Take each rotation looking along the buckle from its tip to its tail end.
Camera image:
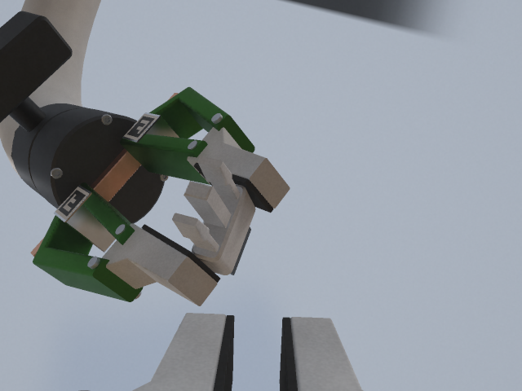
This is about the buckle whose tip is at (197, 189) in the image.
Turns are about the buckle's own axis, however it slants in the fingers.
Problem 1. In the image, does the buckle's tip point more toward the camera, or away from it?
Toward
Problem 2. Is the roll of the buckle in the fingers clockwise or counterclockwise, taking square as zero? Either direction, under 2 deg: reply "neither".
Counterclockwise
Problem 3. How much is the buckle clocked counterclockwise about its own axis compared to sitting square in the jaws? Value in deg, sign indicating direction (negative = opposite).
17
